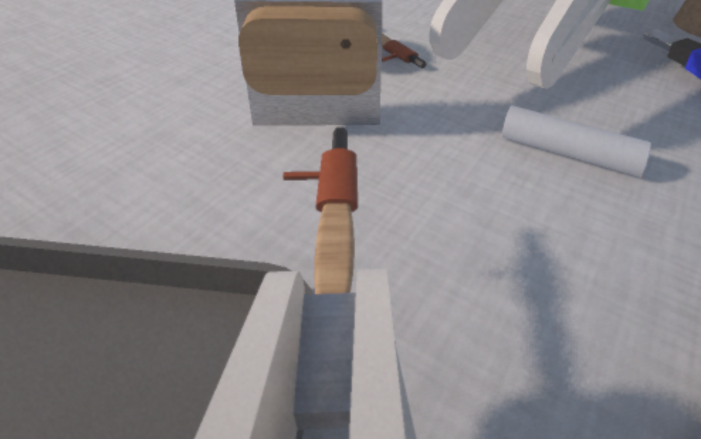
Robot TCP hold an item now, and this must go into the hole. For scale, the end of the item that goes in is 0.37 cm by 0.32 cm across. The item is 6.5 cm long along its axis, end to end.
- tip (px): (340, 131)
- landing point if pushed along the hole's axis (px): (345, 44)
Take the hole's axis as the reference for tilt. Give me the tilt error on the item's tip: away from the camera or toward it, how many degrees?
Toward the camera, 6°
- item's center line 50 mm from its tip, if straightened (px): (329, 309)
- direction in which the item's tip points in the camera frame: [-0.04, -0.63, 0.77]
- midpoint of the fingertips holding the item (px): (332, 303)
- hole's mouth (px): (345, 44)
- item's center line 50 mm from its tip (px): (331, 325)
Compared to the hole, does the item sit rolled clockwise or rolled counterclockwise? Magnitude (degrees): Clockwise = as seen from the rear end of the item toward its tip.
Can't tell exactly from this view: probably between 21° clockwise and 12° counterclockwise. A closer look or another angle would help.
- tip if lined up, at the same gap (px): (340, 131)
